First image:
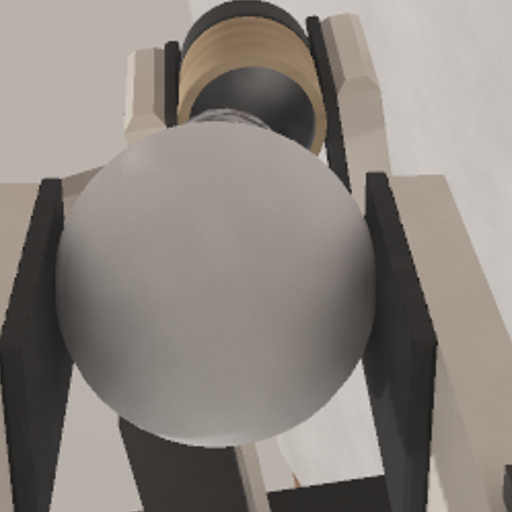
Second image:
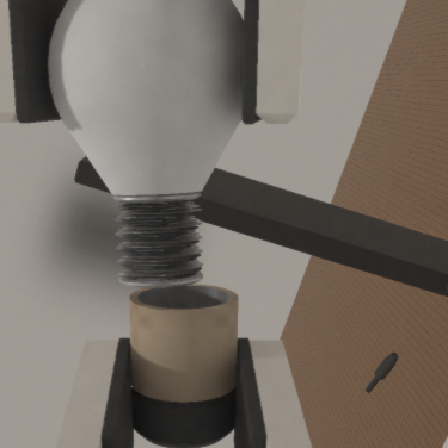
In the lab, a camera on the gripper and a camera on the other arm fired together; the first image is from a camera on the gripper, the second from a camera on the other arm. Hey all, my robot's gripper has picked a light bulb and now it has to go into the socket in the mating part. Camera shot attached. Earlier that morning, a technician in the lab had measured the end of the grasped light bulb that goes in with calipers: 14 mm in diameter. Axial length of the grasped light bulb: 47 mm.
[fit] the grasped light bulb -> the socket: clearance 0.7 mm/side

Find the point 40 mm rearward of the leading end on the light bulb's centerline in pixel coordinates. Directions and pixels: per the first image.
(212, 323)
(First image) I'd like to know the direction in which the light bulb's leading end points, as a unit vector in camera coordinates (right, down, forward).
[0.05, -0.35, 0.94]
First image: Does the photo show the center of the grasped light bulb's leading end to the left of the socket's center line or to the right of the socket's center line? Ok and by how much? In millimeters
left, 3.3 mm
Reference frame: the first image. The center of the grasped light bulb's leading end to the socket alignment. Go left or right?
right
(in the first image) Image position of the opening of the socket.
(252, 126)
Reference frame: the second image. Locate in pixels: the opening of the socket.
(183, 296)
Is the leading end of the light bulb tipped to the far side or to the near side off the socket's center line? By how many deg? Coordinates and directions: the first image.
far side, 4°
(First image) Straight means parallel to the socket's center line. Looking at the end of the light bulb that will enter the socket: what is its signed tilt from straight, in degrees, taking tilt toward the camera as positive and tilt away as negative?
-4°
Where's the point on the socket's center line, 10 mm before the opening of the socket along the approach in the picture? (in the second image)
(183, 236)
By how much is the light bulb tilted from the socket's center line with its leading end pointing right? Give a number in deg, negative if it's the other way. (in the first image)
3
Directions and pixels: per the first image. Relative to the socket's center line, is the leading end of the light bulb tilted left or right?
right
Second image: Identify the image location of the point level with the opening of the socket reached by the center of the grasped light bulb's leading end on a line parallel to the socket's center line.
(161, 300)
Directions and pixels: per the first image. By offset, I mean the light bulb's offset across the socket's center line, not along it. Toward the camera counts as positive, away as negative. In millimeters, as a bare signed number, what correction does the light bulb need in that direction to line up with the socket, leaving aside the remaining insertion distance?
2.8
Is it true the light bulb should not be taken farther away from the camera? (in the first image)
Yes
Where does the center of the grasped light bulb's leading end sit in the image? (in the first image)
(226, 161)
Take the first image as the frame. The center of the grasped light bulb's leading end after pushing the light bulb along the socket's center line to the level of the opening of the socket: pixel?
(225, 149)
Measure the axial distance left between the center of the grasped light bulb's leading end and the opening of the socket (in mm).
3.2 mm
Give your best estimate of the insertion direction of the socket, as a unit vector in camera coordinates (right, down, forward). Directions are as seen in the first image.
[0.00, -0.40, 0.92]
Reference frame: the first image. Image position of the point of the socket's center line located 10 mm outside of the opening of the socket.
(255, 161)
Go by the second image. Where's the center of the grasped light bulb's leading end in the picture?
(161, 280)
